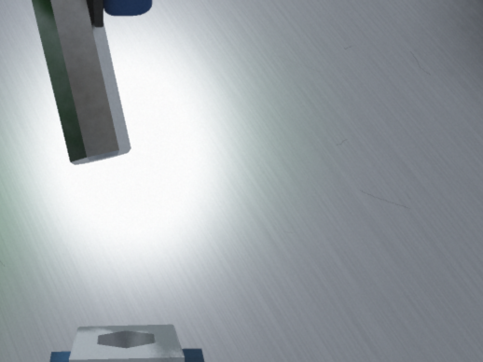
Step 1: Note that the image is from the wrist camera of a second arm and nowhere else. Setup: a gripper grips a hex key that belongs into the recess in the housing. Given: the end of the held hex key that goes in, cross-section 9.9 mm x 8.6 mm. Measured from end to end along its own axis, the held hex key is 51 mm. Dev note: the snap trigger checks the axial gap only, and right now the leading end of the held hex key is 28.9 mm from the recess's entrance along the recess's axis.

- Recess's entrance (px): [126, 339]
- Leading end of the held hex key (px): [101, 159]
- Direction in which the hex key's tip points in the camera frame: [0.22, 0.96, 0.15]
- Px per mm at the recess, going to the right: 6.1
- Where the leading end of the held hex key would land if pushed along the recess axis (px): [107, 339]
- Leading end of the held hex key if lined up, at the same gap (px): [121, 158]
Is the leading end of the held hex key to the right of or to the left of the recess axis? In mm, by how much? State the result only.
3.1 mm left
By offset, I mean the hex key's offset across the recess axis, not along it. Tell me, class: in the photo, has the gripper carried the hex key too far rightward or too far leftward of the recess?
It has carried it too far leftward.
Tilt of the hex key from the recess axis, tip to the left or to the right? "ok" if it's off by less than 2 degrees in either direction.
Right
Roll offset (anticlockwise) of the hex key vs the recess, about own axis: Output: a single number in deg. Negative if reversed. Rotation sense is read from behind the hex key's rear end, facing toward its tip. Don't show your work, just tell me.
-23
